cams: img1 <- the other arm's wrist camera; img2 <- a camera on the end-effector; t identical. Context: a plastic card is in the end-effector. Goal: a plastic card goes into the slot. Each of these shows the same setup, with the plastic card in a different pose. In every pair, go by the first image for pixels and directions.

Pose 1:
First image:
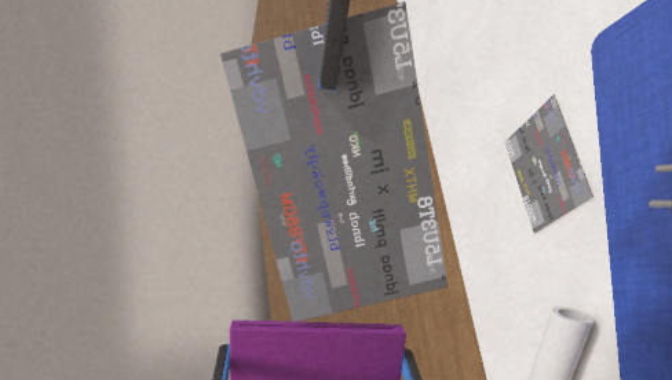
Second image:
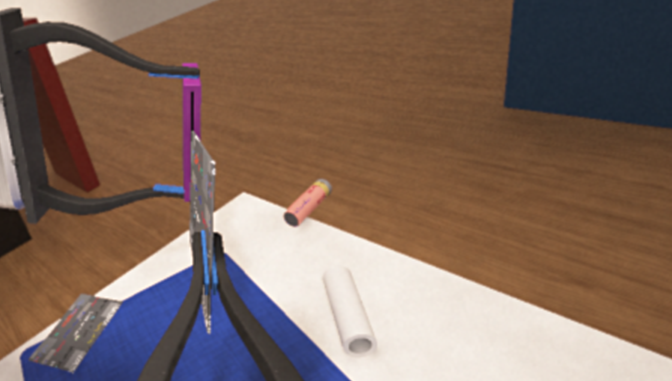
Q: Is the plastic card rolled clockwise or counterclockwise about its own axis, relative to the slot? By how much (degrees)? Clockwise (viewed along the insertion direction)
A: Clockwise, 2°

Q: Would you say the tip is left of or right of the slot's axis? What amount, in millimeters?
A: Right, 17 mm

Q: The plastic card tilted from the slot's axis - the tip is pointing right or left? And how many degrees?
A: Right, 16°
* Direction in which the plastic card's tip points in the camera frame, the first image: [0.24, 0.92, 0.30]
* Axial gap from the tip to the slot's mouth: 9 mm

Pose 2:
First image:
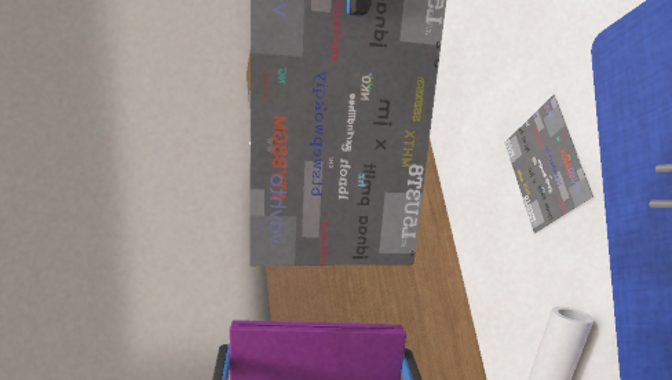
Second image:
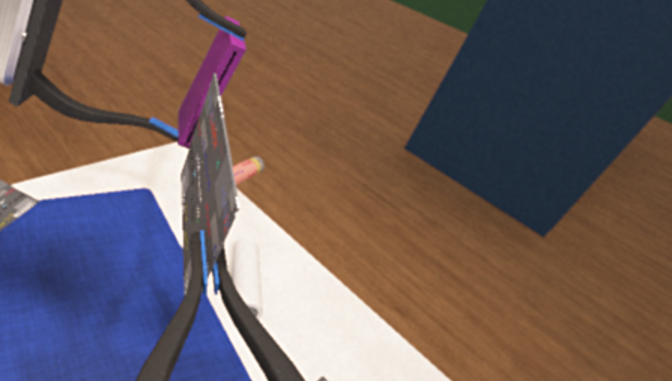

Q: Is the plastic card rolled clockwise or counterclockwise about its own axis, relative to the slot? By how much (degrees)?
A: Counterclockwise, 9°

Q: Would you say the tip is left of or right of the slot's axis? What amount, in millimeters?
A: Right, 4 mm

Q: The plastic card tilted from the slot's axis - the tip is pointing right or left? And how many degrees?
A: 0°
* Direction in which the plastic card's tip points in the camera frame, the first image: [-0.04, 0.95, 0.31]
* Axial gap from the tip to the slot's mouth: 24 mm

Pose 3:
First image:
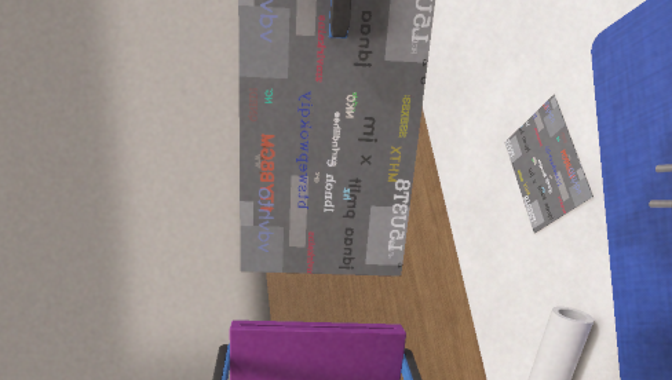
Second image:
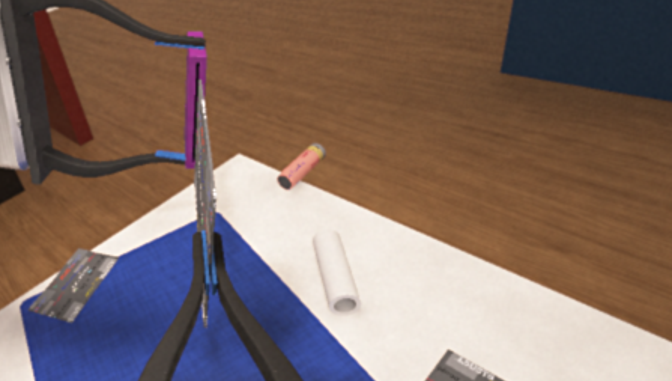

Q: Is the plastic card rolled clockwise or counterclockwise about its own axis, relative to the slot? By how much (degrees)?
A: 0°

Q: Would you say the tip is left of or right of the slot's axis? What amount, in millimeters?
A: 0 mm

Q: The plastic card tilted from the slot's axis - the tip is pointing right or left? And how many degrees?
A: 0°
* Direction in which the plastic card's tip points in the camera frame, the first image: [-0.04, 0.94, 0.34]
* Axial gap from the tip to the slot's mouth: 19 mm

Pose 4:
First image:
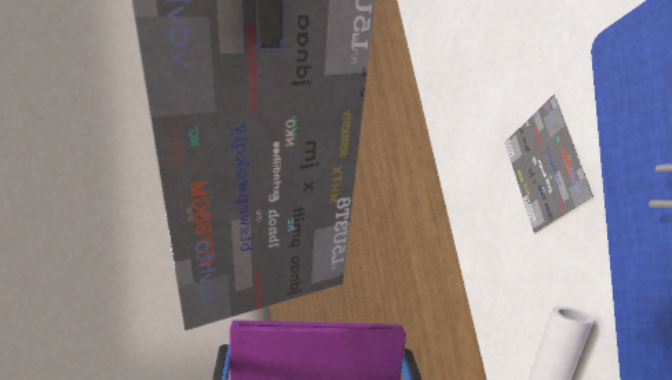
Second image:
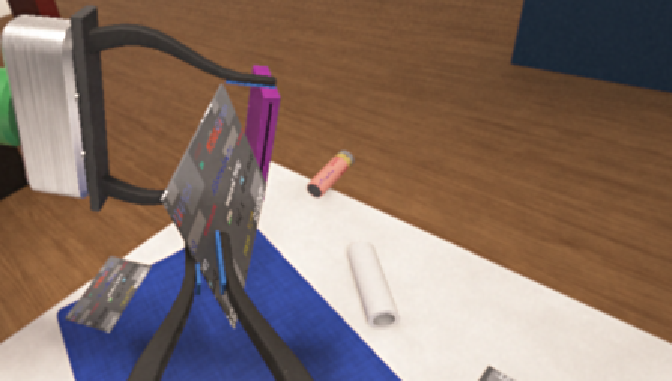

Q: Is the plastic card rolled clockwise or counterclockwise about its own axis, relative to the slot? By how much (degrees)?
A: Counterclockwise, 28°

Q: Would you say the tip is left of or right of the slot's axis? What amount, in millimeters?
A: Left, 16 mm
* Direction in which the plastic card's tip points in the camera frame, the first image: [-0.04, 0.81, 0.59]
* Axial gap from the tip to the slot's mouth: 12 mm

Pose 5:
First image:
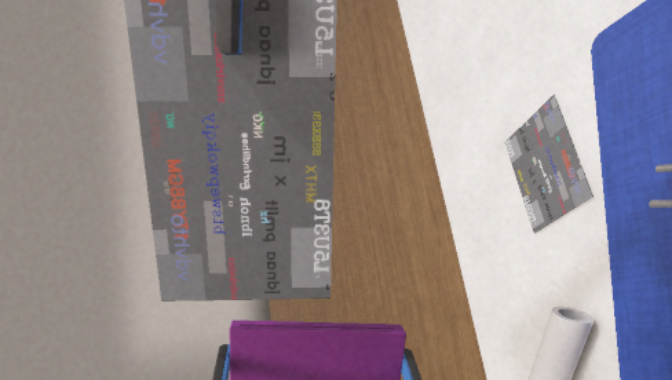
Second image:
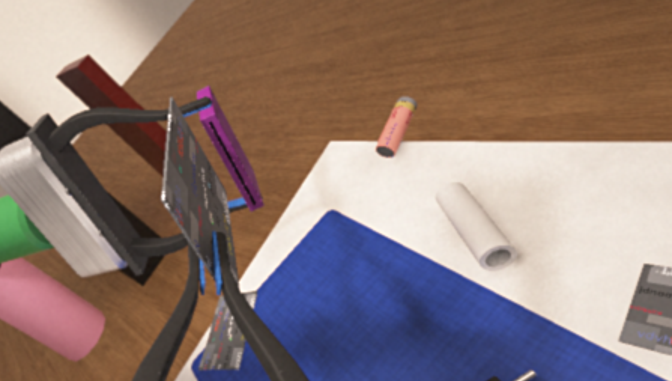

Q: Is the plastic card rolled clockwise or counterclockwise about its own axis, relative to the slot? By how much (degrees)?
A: 0°

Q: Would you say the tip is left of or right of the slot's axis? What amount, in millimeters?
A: Left, 24 mm

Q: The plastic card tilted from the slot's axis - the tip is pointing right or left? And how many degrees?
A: Right, 3°
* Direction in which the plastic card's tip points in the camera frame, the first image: [0.00, 0.94, 0.35]
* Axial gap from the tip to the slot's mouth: 12 mm
